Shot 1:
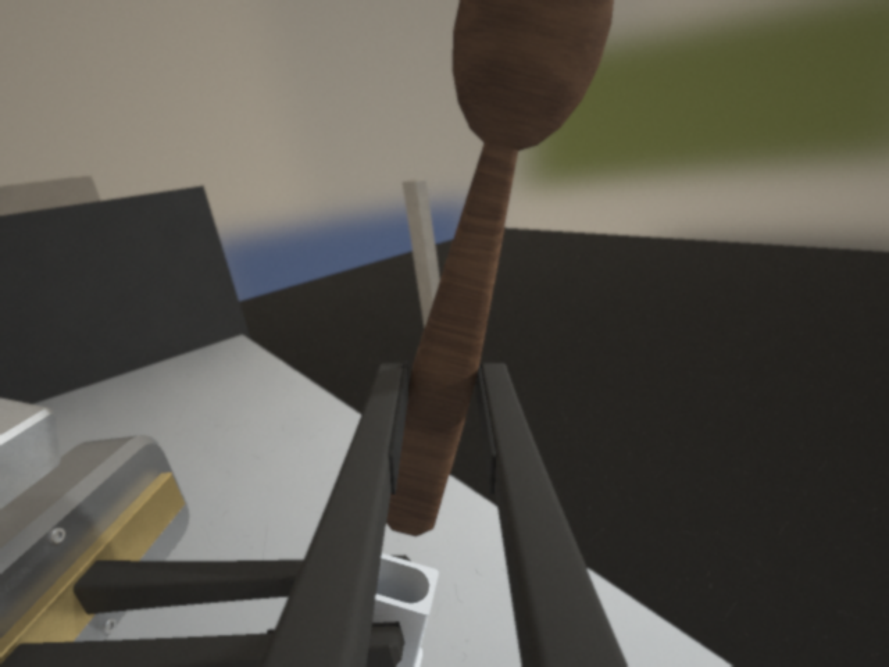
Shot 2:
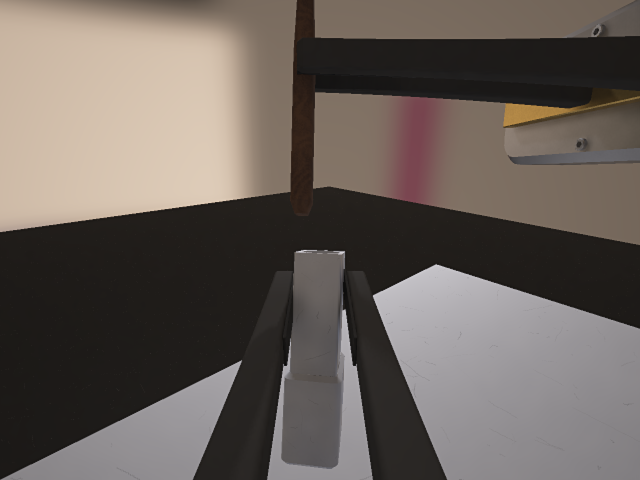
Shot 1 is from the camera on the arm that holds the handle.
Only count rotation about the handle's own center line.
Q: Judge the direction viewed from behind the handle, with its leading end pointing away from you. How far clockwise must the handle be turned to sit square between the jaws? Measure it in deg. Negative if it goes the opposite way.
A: -7
